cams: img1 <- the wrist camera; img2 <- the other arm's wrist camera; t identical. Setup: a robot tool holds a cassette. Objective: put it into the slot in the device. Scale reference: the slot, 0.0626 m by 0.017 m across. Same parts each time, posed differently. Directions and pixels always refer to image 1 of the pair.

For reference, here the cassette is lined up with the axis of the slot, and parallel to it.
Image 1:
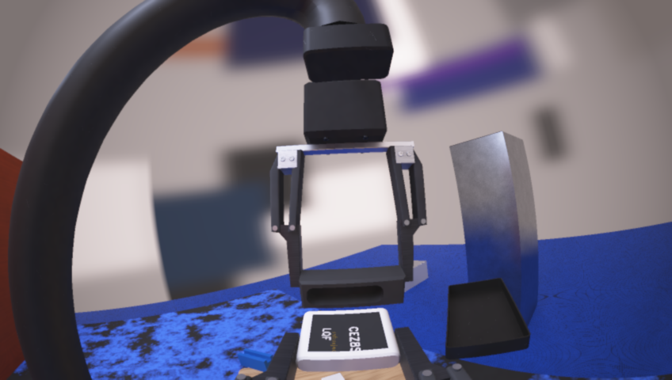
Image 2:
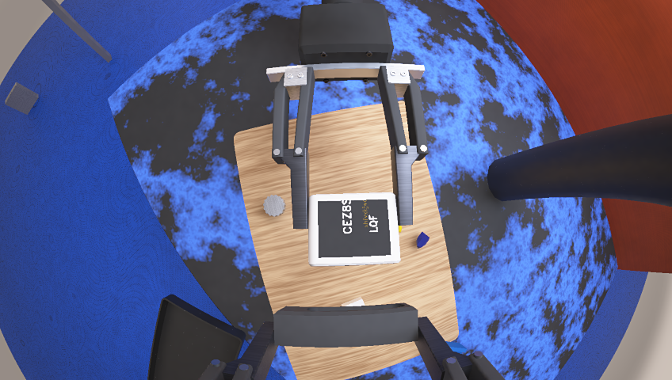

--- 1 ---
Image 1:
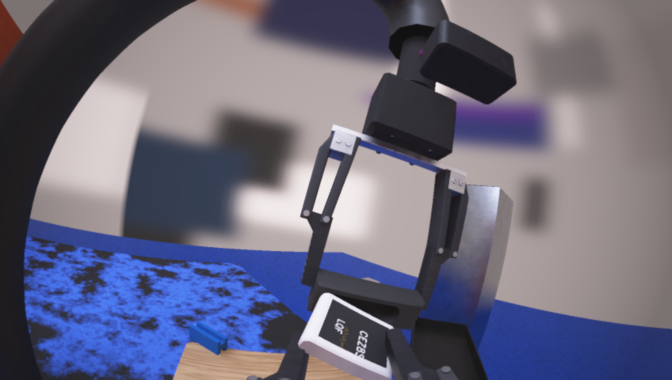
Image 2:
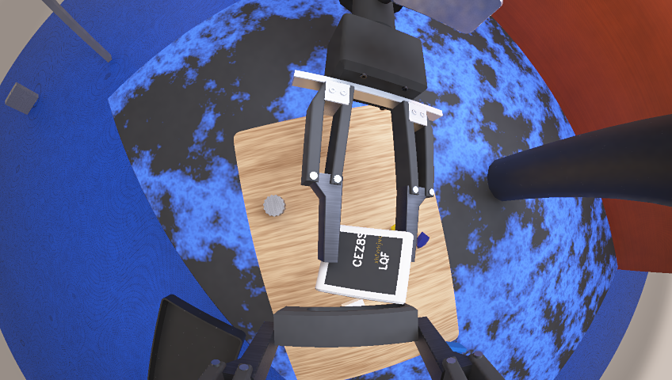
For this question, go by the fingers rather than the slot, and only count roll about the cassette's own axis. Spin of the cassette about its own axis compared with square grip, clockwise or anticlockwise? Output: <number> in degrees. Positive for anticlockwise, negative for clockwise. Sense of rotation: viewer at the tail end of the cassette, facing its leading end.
-32
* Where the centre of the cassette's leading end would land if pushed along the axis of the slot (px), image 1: (356,310)
